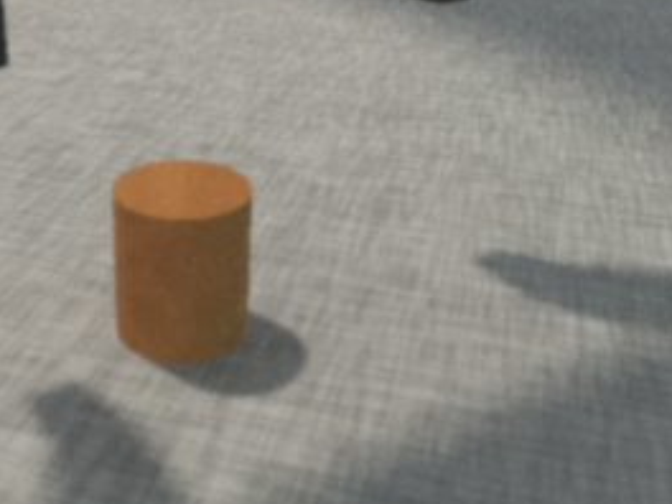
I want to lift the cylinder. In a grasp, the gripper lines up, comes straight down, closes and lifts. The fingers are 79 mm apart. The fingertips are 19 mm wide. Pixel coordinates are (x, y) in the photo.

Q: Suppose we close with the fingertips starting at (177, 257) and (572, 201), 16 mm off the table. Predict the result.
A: A finger hits the cylinder on the way in.
